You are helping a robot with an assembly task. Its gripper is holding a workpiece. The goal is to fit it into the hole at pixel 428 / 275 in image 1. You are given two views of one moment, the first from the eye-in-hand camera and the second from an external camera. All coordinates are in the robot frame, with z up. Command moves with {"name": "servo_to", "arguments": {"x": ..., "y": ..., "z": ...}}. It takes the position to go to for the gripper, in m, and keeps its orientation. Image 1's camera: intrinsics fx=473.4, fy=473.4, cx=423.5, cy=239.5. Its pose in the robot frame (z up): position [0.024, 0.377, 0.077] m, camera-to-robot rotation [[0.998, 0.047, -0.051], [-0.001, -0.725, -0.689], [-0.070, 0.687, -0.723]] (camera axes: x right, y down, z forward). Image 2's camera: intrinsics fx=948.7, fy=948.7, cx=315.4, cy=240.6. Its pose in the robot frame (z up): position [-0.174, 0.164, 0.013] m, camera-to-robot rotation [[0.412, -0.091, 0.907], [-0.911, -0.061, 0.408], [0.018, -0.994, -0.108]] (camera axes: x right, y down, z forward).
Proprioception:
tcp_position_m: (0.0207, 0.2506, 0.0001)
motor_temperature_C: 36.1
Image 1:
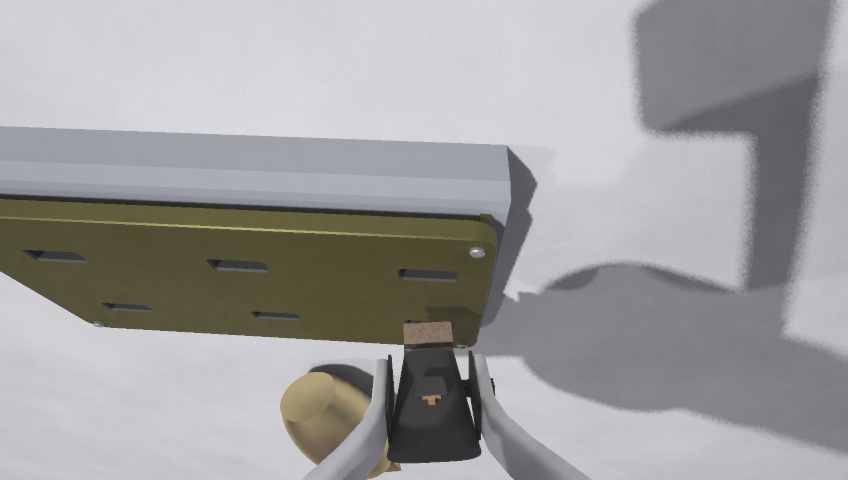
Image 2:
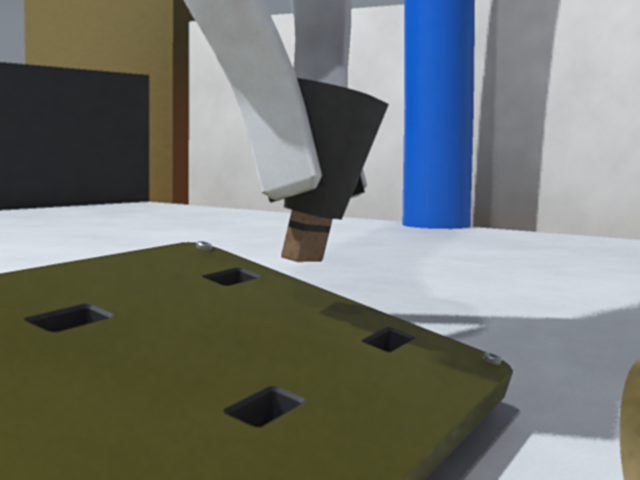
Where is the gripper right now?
(0.0207, 0.2506, 0.0001)
